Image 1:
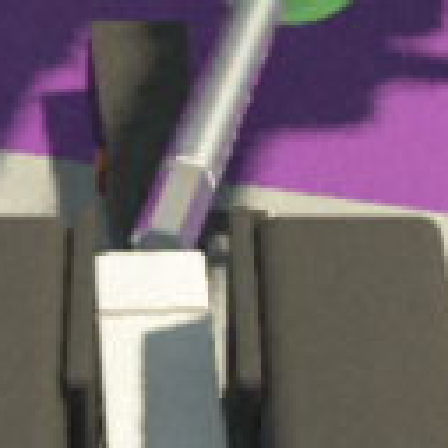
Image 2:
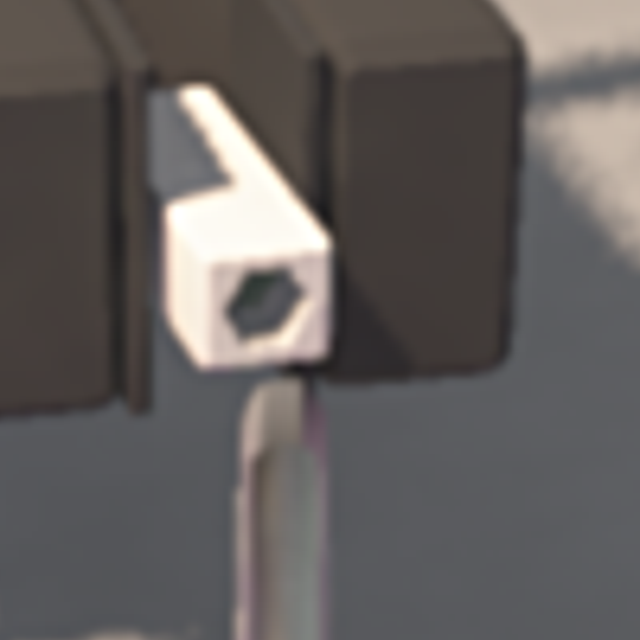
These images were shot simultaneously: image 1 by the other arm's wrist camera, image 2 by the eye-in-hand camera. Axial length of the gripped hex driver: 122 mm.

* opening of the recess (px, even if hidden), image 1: (147, 290)
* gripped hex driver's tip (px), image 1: (159, 250)
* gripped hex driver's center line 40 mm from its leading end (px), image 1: (254, 10)
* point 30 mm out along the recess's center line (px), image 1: (128, 87)
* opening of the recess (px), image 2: (266, 307)
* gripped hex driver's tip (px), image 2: (284, 413)
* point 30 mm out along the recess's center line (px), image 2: (416, 512)
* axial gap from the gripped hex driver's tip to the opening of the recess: 9 mm
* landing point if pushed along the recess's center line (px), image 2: (243, 353)
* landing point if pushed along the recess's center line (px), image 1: (167, 318)
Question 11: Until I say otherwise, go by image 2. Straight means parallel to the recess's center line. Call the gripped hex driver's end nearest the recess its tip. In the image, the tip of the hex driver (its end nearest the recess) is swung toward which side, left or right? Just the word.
right
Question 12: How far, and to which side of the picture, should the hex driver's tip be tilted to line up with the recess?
17° to the left
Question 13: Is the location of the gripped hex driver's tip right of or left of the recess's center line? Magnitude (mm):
left, 2 mm
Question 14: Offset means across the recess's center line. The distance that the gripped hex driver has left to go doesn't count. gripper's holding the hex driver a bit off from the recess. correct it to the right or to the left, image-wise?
to the right
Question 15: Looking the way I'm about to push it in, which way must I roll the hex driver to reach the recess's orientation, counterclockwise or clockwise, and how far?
Clockwise, 8°.
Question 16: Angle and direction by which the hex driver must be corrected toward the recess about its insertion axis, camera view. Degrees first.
8° clockwise
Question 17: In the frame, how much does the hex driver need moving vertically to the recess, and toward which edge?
3 mm, toward the top edge
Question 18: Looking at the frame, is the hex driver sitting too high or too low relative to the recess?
Too low
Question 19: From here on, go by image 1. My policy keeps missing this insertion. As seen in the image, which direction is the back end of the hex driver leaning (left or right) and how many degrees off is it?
Right, 17 degrees
